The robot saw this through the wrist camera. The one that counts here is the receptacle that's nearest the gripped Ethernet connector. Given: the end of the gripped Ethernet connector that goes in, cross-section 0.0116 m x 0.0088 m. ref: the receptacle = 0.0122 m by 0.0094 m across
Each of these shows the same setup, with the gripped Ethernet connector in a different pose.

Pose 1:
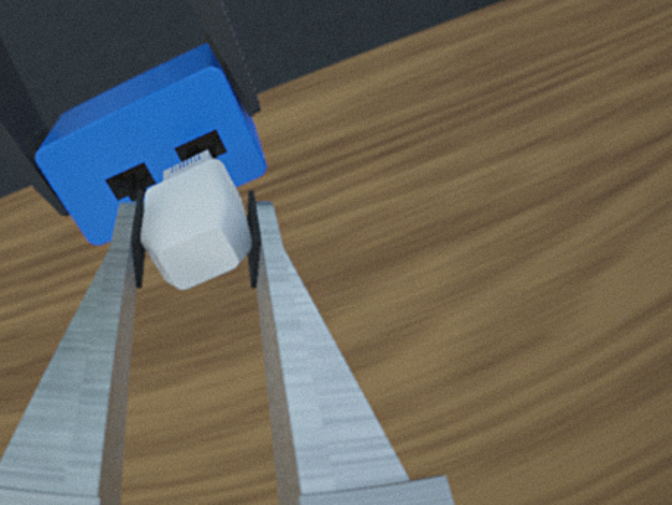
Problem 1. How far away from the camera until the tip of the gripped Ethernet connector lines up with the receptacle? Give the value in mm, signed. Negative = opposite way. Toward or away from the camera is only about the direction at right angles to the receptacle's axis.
-0.3
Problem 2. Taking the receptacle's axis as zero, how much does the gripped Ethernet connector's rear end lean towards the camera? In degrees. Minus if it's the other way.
3
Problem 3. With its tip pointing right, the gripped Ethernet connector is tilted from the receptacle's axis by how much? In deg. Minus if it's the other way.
-2

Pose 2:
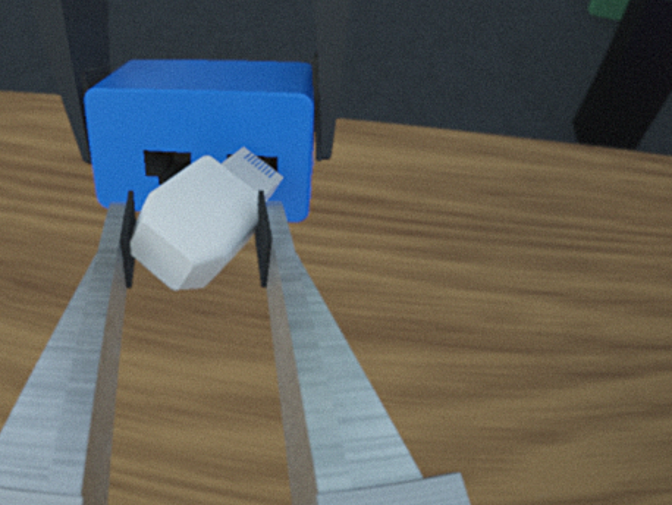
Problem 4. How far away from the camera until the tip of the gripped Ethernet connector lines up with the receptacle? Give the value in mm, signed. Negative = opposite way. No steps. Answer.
0.9
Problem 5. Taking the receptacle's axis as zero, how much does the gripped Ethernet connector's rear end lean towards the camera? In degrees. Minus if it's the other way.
-5
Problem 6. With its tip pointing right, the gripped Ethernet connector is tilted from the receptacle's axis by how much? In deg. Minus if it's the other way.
18
